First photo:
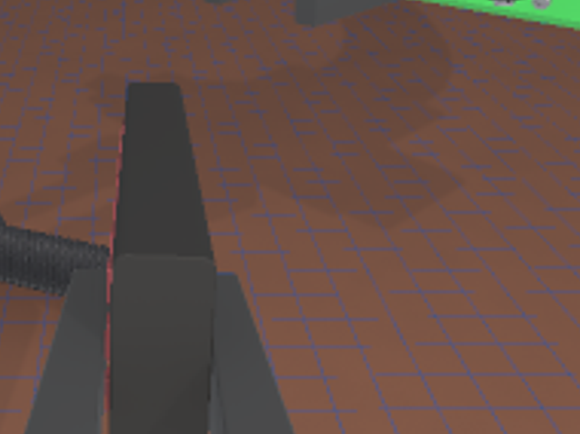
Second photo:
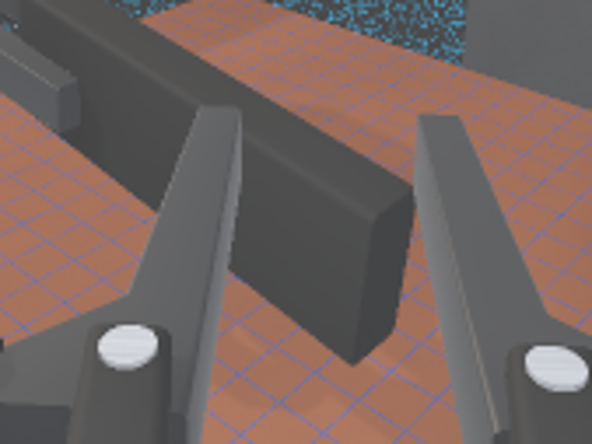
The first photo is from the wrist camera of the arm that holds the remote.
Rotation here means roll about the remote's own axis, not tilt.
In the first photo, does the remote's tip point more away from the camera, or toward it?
away
